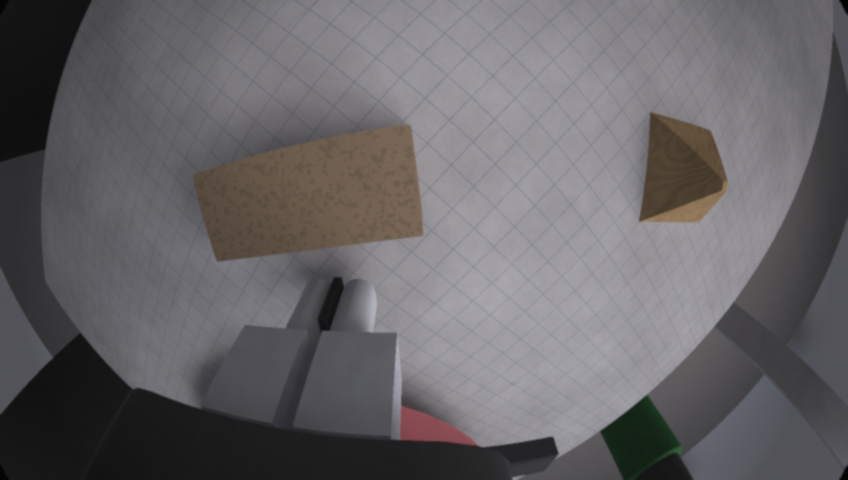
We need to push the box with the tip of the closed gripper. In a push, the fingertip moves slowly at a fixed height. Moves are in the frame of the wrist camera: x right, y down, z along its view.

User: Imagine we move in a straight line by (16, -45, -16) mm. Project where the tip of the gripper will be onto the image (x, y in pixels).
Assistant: (373, 178)

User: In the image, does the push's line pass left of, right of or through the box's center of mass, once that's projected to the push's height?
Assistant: Right of it

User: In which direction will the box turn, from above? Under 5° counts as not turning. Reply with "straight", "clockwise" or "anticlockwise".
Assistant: anticlockwise

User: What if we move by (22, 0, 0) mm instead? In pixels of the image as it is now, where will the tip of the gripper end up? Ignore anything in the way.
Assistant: (394, 296)
